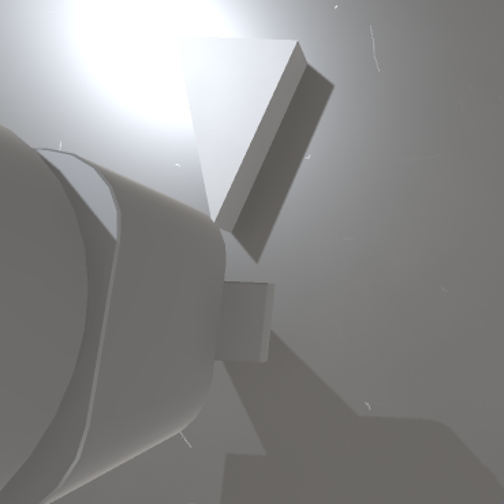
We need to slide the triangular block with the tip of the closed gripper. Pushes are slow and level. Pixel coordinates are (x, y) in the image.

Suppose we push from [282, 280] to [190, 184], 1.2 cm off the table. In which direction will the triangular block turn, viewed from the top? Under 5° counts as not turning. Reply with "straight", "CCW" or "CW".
CW
